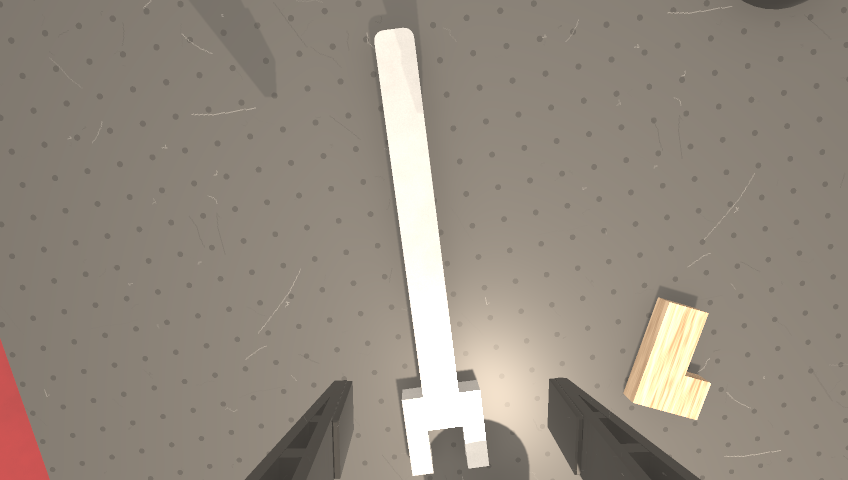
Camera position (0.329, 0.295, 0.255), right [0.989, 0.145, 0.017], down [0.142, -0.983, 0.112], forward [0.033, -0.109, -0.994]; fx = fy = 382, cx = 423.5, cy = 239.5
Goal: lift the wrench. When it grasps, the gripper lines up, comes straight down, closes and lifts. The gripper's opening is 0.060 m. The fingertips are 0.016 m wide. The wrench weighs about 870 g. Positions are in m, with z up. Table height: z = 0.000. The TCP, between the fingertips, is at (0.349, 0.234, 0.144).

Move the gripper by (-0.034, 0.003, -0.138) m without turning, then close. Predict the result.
A finger hits the wrench on the way in.

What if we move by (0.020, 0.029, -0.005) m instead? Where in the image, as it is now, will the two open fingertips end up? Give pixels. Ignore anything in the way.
(429, 319) and (619, 317)

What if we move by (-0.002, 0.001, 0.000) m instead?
(346, 402) and (541, 399)
